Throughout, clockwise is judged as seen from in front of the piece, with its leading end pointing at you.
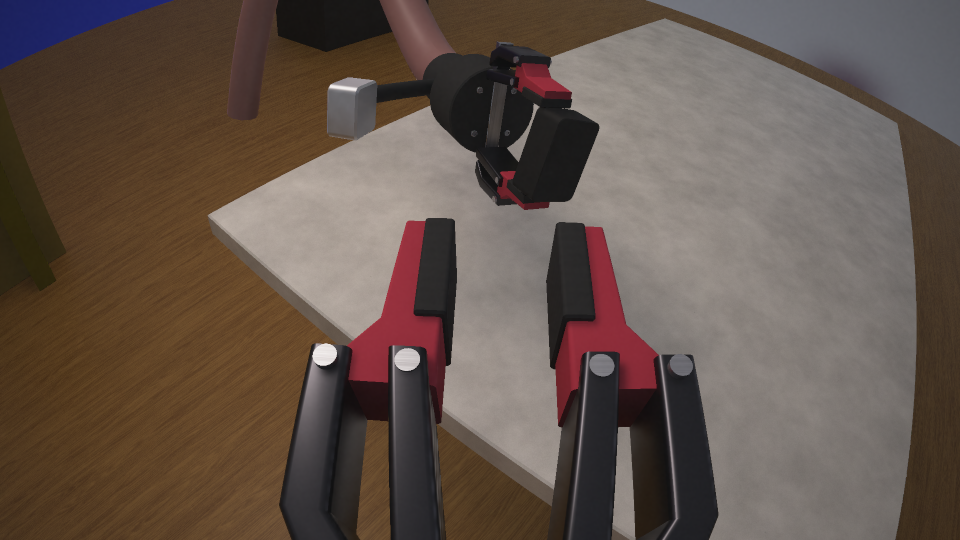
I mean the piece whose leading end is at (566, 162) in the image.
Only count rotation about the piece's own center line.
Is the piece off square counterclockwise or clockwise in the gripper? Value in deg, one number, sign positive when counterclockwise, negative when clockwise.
-9
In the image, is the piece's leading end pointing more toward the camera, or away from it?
toward
